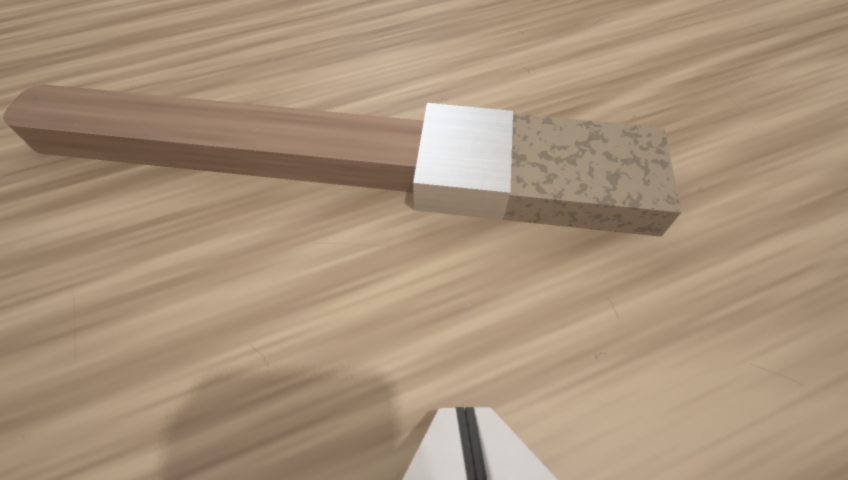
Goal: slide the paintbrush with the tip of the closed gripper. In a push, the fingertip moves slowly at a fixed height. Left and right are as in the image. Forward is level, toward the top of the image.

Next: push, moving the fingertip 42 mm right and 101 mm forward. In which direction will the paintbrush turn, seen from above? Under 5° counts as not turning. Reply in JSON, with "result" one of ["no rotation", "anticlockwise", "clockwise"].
{"result": "anticlockwise"}
